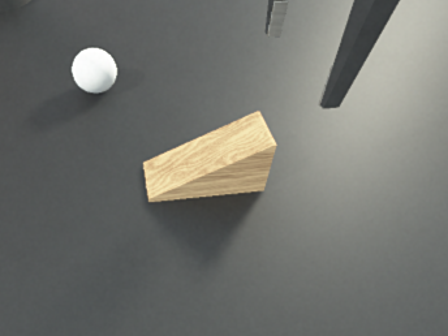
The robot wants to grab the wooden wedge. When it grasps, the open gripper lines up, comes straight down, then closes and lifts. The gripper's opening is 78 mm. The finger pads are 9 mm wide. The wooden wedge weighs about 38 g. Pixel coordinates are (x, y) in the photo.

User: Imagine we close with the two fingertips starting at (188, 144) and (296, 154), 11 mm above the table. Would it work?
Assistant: No.
